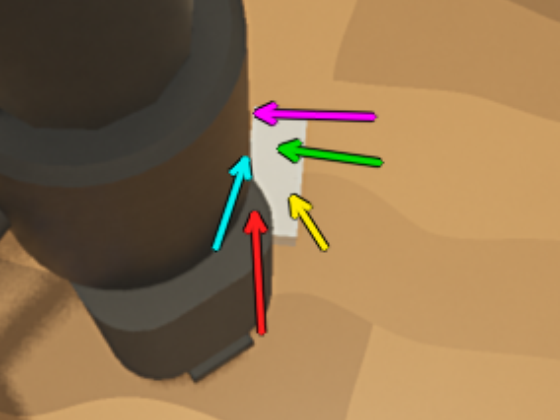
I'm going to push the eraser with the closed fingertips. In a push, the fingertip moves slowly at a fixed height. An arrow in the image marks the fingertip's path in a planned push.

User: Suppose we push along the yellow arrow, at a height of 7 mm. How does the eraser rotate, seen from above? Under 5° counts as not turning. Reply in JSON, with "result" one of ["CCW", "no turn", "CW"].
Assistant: {"result": "CW"}
